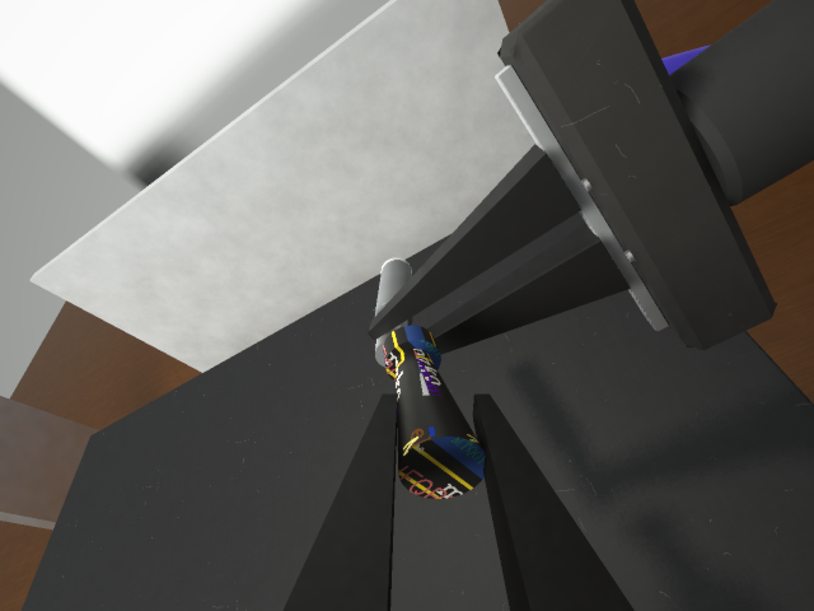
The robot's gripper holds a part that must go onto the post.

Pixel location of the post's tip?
(391, 354)
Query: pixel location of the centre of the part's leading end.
(409, 347)
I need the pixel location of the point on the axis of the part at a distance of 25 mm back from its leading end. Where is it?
(420, 386)
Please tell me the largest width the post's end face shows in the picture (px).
33
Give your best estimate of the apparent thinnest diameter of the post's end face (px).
28
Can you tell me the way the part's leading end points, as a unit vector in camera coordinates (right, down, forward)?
[-0.17, -0.52, 0.84]
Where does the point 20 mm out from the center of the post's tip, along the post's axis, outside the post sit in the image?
(389, 380)
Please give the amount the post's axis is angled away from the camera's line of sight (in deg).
32
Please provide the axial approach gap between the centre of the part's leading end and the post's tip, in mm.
9.7
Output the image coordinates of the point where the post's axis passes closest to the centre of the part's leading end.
(390, 366)
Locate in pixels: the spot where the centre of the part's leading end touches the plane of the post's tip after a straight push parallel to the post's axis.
(409, 336)
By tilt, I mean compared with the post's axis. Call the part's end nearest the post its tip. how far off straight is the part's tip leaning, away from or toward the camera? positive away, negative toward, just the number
-5°
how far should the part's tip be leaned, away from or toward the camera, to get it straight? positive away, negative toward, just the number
+5°
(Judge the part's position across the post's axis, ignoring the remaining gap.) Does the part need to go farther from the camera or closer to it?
Farther from the camera, by 10.2 mm.
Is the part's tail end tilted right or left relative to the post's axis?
right
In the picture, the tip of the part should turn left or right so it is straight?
right
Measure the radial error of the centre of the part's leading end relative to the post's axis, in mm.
12.8
